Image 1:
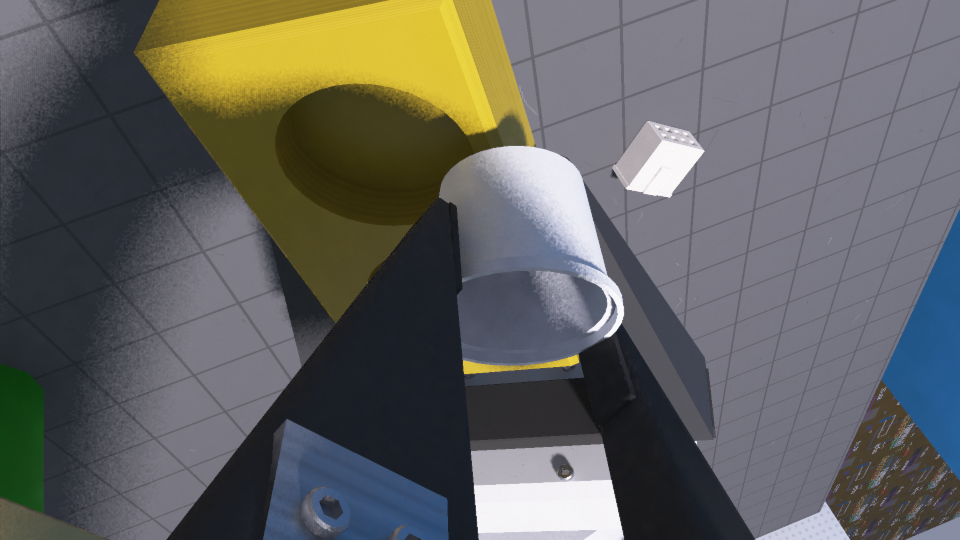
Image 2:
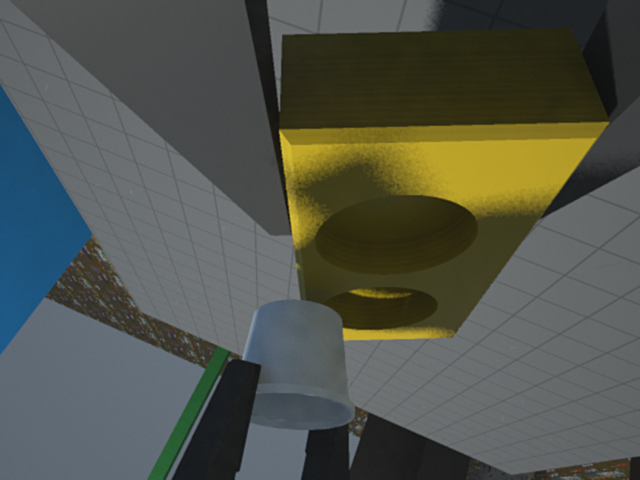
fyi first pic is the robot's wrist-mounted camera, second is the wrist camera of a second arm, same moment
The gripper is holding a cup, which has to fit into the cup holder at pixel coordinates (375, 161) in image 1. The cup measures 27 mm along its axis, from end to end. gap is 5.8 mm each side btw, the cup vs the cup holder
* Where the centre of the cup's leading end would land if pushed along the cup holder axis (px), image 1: (512, 170)
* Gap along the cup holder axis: 6 mm
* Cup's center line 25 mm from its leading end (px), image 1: (518, 310)
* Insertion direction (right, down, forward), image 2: [-0.02, -0.87, 0.49]
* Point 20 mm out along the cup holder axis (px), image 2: (382, 373)
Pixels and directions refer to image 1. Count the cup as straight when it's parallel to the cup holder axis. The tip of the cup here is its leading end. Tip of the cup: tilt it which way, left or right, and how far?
6.1° to the right
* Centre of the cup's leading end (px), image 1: (511, 192)
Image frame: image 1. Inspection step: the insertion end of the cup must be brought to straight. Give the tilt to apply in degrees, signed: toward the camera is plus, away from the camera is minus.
-4.2°
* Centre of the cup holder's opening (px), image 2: (377, 310)
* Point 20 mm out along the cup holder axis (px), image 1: (359, 243)
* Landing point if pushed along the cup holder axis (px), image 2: (298, 303)
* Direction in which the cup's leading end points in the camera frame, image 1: [-0.03, -0.85, 0.52]
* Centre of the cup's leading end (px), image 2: (297, 320)
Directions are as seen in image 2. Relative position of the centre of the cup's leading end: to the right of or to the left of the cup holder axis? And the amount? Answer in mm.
Left, 25 mm
